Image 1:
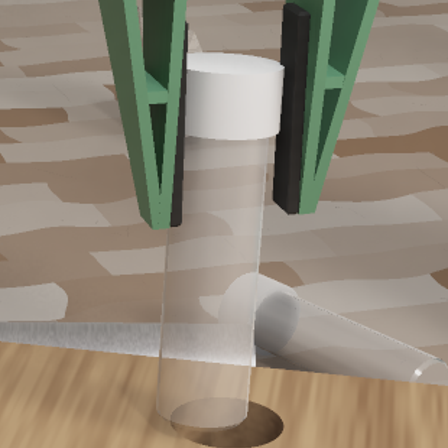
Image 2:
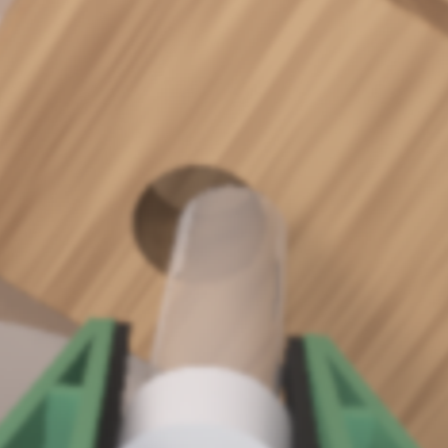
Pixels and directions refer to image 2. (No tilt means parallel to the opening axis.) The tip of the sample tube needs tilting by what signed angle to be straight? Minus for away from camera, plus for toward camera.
-4°
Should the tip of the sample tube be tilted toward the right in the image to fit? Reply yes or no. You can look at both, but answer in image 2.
no
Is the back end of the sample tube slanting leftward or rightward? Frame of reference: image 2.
It slants leftward.
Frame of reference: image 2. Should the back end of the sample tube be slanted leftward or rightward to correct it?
It should be slanted rightward.
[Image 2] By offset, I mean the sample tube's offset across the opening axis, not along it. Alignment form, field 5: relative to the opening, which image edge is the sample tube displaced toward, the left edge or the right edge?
Right edge
